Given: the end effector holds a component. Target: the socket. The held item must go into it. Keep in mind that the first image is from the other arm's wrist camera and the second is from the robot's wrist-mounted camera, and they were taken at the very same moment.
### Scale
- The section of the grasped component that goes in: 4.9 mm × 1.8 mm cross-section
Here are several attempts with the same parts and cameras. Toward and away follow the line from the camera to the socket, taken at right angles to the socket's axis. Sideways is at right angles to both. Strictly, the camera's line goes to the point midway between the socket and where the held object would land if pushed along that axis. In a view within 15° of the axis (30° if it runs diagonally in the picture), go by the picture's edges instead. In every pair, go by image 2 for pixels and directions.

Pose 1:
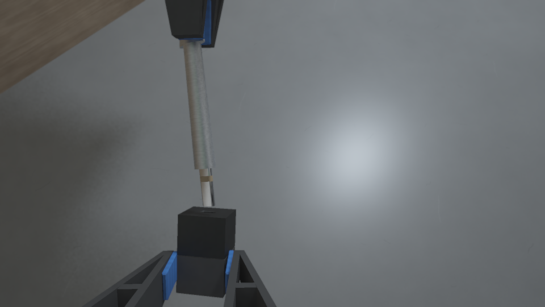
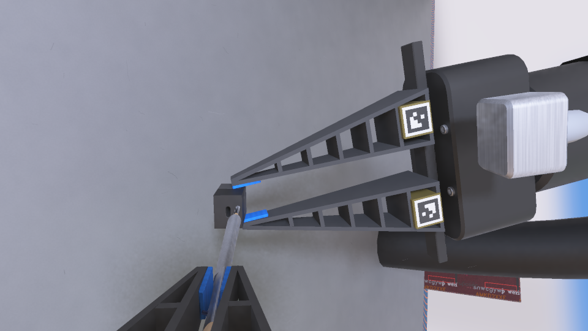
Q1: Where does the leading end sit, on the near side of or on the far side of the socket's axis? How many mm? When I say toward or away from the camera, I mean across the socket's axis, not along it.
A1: 3 mm to the near side
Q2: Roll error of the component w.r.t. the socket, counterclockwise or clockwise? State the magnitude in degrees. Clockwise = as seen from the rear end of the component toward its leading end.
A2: 20° clockwise

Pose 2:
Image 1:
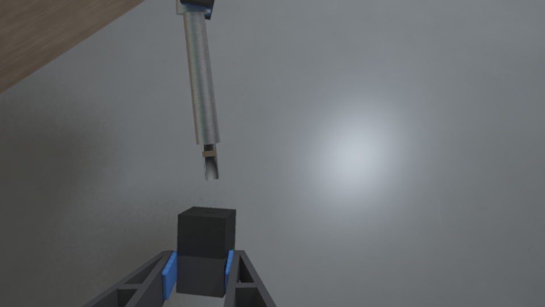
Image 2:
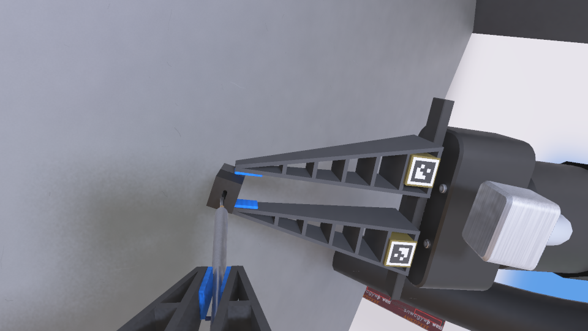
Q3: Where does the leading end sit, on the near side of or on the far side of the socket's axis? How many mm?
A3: 1 mm to the near side
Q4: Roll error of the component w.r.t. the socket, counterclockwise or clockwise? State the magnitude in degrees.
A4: 15° counterclockwise

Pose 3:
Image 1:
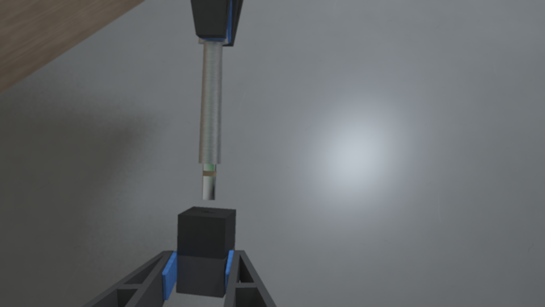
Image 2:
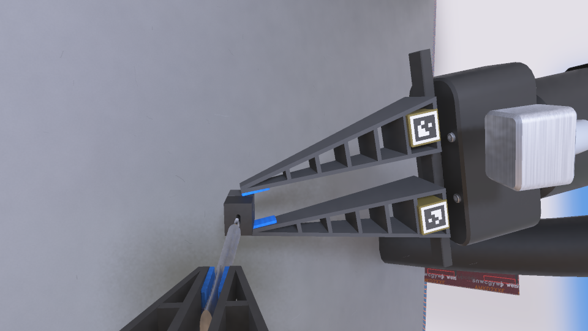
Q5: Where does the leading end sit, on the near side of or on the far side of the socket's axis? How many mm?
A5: 0 mm
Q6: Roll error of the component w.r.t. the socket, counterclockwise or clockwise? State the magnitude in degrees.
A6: 0°

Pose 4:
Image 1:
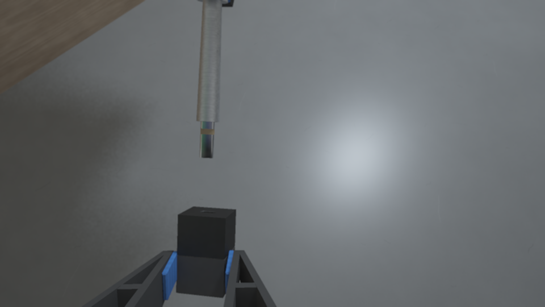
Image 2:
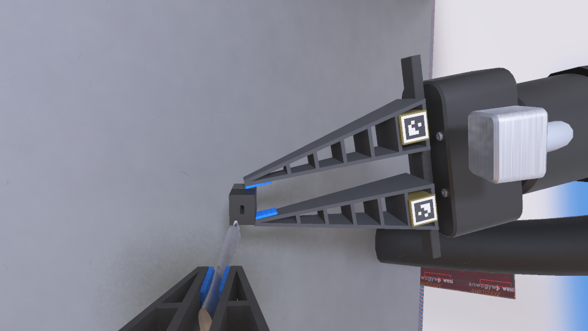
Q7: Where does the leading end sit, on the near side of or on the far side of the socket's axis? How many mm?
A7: 2 mm to the far side
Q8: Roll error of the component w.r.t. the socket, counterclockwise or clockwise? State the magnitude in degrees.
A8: 12° counterclockwise

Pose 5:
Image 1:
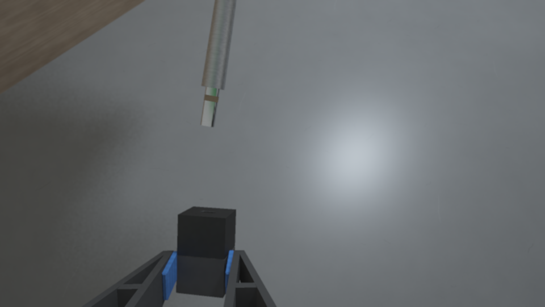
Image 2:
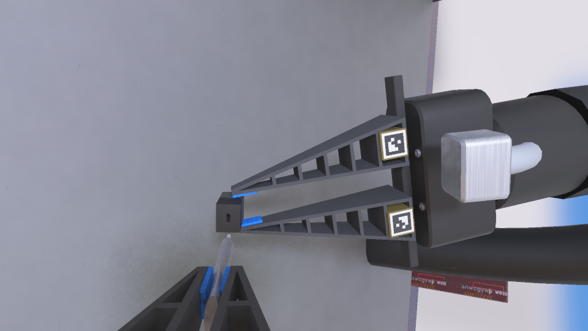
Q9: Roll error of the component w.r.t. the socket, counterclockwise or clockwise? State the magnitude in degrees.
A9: 4° clockwise

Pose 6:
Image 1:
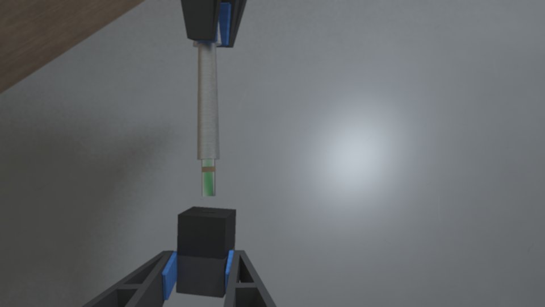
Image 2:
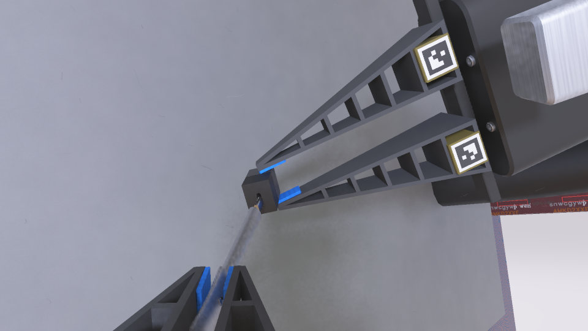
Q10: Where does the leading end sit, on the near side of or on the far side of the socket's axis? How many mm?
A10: 1 mm to the near side
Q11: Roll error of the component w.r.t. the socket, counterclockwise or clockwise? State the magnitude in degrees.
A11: 1° counterclockwise
